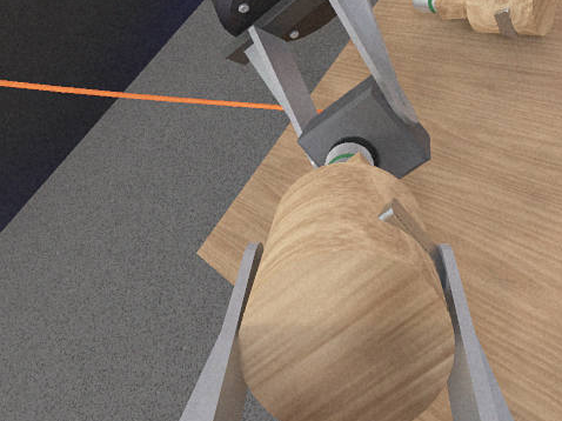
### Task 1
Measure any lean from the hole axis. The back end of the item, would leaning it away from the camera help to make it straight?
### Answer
Yes
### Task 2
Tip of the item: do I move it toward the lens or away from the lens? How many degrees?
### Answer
Toward the lens, 5°
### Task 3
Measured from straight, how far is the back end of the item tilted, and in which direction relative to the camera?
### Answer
5°, toward the camera
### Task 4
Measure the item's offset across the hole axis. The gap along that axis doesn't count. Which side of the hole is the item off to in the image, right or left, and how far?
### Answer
Left, 1.8 mm
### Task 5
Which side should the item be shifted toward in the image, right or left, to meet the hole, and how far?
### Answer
Right, 1.8 mm
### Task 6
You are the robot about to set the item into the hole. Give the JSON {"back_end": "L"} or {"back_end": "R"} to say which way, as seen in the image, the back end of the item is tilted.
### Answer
{"back_end": "R"}
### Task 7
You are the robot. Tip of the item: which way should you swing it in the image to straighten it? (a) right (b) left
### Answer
a
